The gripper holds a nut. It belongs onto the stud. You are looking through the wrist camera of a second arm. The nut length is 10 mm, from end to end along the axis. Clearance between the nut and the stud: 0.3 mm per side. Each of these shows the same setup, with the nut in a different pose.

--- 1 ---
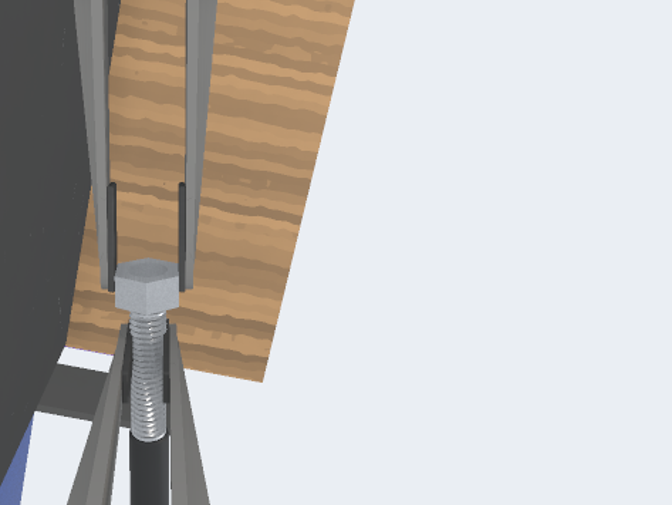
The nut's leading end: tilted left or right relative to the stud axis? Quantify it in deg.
0°

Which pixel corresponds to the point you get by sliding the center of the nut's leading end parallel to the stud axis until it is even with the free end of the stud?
[147, 307]

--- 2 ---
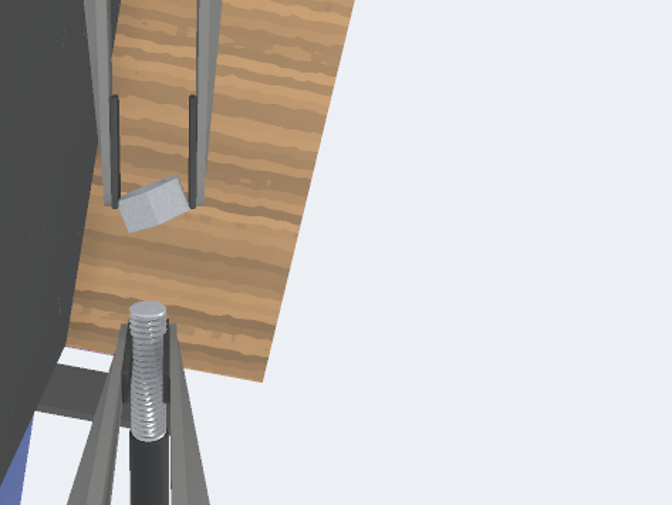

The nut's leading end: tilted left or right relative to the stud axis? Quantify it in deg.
21° right

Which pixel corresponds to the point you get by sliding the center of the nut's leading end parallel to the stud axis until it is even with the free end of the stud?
[160, 306]

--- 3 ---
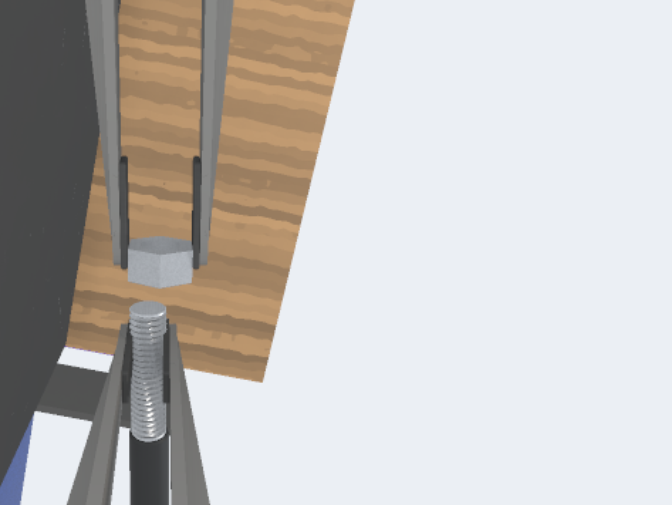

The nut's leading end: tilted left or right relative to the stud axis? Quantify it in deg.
1° left

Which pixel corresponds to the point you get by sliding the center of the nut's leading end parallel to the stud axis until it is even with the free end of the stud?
[160, 308]

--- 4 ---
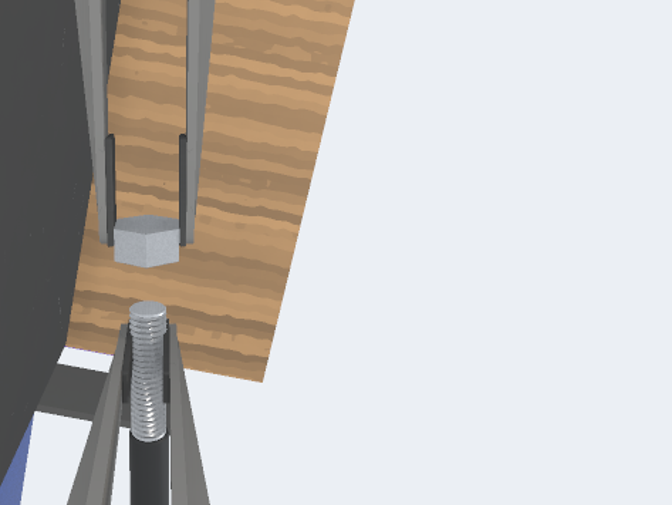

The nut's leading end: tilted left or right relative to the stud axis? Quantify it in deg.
0°

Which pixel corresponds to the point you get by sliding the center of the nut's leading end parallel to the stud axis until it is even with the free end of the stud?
[147, 307]
